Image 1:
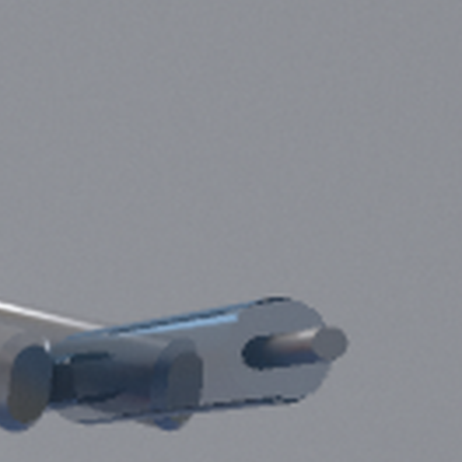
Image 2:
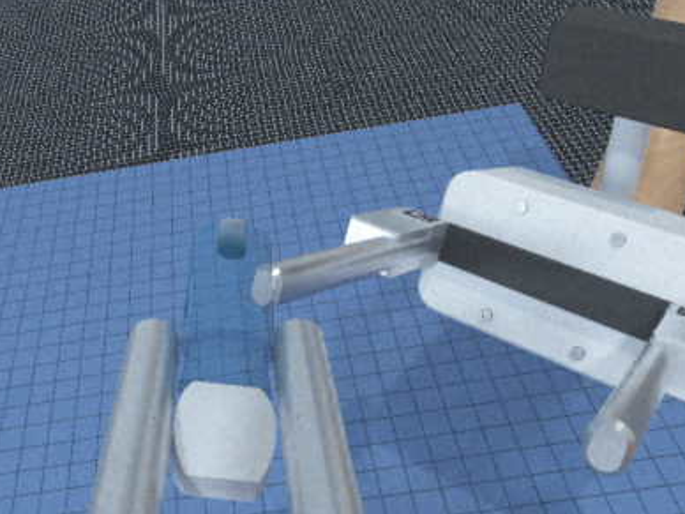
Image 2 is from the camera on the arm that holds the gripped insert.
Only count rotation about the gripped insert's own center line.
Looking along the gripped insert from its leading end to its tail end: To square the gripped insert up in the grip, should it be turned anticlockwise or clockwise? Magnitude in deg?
7° clockwise

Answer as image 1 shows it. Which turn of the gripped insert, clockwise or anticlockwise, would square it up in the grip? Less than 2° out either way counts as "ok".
clockwise
